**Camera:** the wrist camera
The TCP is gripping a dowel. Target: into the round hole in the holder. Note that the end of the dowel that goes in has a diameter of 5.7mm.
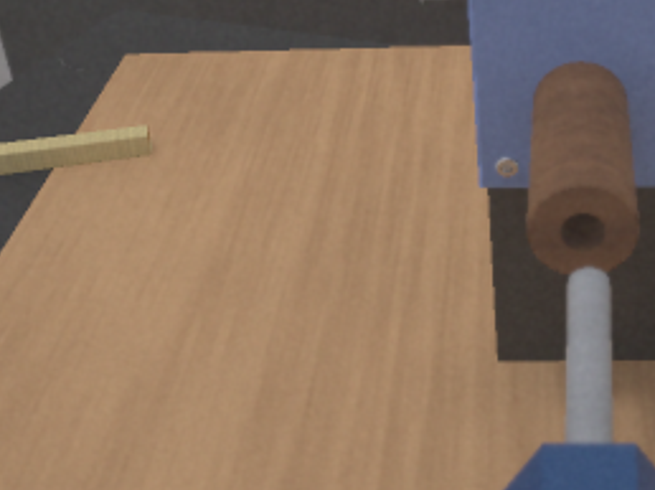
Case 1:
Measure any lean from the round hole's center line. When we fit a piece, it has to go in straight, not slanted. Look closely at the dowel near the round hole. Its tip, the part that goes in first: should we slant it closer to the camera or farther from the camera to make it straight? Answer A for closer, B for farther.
B

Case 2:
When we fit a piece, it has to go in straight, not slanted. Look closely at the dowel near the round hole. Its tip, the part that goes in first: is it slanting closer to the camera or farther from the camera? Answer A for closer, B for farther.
A

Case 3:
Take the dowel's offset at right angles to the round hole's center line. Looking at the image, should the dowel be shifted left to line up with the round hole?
Yes

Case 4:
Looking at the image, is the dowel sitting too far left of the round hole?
No

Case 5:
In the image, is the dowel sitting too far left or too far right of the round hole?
Right

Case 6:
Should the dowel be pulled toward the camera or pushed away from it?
pushed

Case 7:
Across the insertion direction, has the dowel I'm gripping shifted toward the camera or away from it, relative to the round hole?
It has shifted toward the camera.
